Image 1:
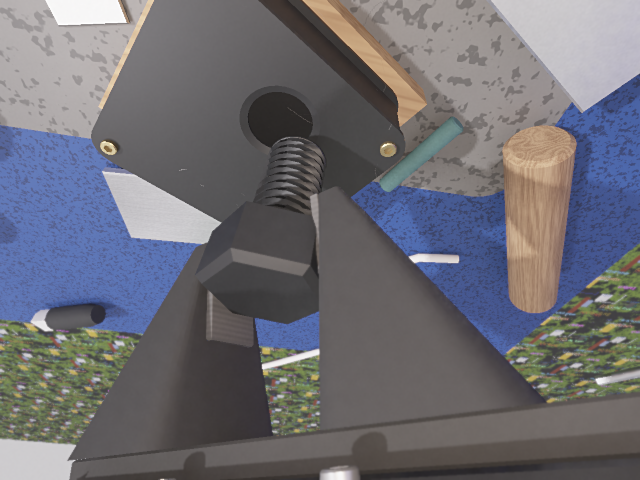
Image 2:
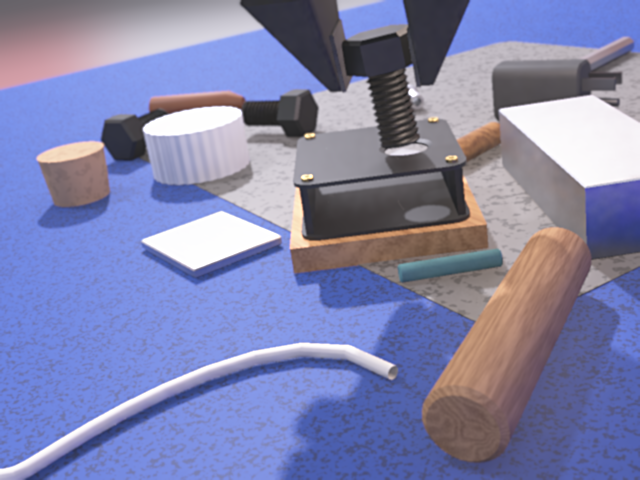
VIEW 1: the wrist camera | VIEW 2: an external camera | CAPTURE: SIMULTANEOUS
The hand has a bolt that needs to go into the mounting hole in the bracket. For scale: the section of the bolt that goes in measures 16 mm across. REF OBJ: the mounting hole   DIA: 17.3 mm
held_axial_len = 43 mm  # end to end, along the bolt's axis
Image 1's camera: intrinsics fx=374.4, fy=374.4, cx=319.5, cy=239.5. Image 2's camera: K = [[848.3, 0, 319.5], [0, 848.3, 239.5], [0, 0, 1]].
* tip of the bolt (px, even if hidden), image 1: (298, 158)
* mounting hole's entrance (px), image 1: (280, 124)
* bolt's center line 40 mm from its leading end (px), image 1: (266, 285)
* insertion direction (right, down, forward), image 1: [0.05, -0.75, 0.66]
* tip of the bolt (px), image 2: (400, 142)
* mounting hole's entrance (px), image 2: (405, 146)
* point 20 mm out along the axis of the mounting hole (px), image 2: (400, 97)
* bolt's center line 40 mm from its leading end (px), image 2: (378, 39)
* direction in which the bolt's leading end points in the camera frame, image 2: [0.24, 0.91, 0.35]
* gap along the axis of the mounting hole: 4 mm
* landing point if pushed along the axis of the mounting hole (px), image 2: (401, 153)
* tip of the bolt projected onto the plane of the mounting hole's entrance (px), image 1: (299, 148)

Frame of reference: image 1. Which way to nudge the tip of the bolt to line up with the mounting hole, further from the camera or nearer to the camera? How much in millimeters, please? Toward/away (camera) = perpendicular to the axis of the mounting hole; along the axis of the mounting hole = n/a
nearer, 6 mm

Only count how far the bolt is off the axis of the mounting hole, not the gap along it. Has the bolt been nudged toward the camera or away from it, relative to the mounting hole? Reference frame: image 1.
Away from it

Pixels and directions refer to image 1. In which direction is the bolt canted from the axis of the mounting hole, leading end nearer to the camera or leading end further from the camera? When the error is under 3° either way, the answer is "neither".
nearer

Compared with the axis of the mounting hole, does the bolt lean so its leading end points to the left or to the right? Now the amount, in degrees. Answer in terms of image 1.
right, 4°

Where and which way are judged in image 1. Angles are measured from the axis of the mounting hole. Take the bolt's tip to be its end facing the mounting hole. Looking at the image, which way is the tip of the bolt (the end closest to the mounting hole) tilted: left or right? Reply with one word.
right
